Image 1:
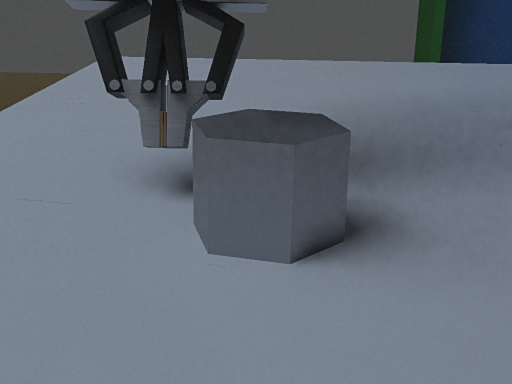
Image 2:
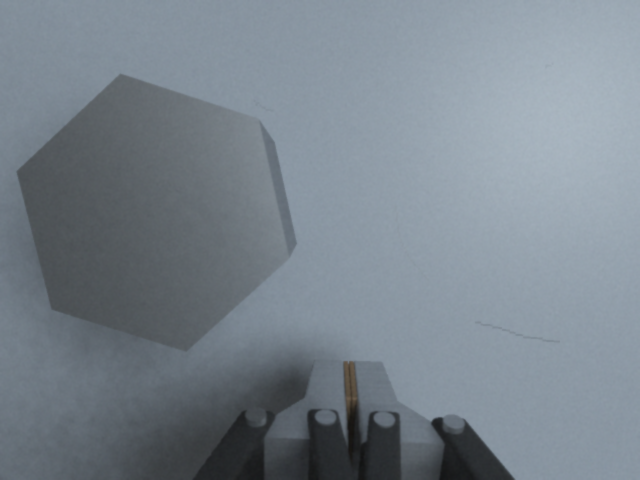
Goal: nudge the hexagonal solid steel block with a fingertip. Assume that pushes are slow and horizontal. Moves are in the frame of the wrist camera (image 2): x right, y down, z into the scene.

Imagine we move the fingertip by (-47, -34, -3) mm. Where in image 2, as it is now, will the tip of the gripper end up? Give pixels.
(171, 270)

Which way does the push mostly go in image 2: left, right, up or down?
left

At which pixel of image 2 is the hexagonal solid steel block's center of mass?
(179, 213)

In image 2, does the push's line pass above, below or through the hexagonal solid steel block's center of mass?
Below it

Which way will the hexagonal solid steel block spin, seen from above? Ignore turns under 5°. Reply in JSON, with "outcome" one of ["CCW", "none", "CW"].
{"outcome": "CW"}

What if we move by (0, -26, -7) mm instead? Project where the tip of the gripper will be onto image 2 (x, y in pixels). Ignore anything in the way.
(347, 299)

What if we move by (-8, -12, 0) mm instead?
(316, 347)
